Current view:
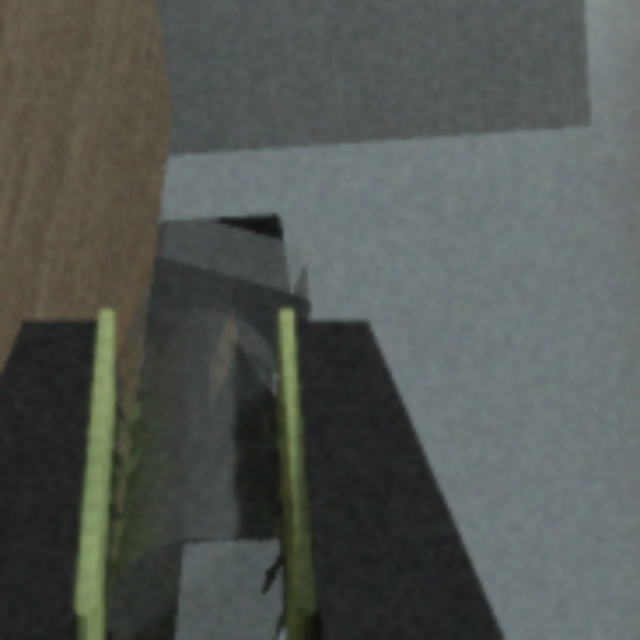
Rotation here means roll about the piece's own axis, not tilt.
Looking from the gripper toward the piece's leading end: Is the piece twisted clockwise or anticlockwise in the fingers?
Clockwise
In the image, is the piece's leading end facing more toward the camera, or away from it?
Away
